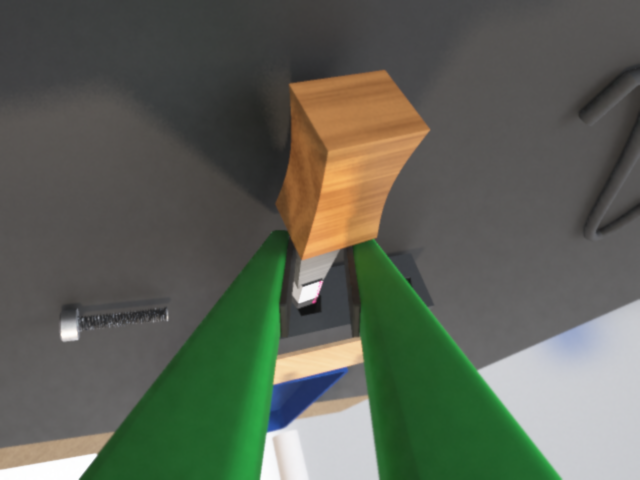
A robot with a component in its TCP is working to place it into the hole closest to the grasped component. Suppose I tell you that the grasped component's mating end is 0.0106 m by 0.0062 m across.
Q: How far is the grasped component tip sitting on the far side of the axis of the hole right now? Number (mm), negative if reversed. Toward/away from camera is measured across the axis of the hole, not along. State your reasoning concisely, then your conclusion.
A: Tip at (302, 301), hole at (309, 305)
Gap along the axis ≈ 7.6 mm
Pushed straight in, it lands at (299, 309)
Its miss has a component of 6.7 px toward the camera
Scale that way ≈ 2.25 px/mm
Offset = 6.7 / 2.25 = 3.0 mm
Final answer: -3.0

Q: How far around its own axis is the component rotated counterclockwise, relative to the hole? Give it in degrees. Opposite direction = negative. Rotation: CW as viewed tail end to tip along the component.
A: 8

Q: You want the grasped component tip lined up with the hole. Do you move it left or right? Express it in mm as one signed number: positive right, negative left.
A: 3.1

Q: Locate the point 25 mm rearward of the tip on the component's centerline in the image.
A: (311, 271)

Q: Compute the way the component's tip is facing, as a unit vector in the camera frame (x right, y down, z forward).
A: [-0.16, 0.54, 0.83]

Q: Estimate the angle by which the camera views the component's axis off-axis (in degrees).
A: 26

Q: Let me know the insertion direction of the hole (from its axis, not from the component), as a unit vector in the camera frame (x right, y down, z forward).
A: [-0.16, 0.54, 0.83]

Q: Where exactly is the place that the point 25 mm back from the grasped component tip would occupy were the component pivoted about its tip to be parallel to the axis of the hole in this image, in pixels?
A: (311, 271)
